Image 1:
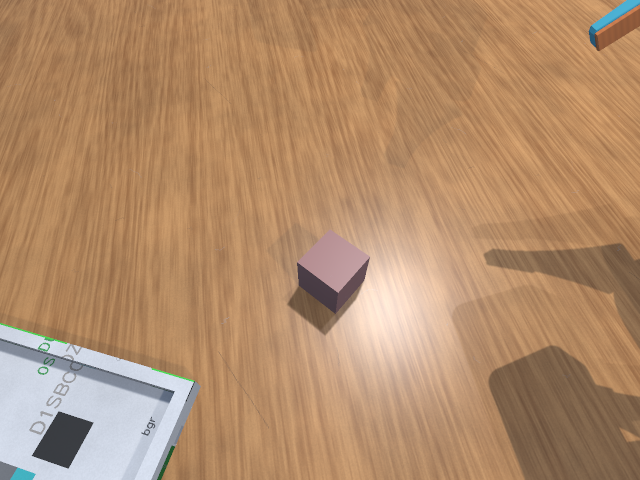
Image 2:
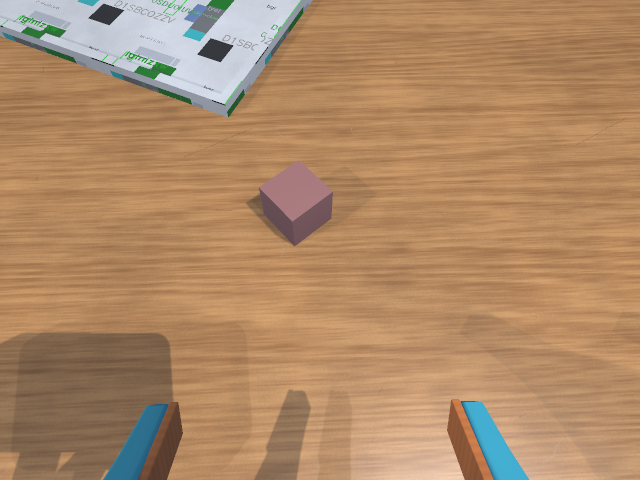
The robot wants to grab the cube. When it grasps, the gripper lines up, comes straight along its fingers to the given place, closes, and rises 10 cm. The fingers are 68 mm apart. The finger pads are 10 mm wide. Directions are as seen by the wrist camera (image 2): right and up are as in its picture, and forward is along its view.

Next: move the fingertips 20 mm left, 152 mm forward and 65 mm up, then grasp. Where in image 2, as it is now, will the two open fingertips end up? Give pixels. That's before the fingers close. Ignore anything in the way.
(225, 205) and (341, 204)

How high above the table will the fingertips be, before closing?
15 mm

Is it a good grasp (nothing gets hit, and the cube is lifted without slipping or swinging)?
Yes.

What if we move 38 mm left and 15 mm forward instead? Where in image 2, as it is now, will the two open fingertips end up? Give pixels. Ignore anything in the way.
(63, 396) and (301, 394)
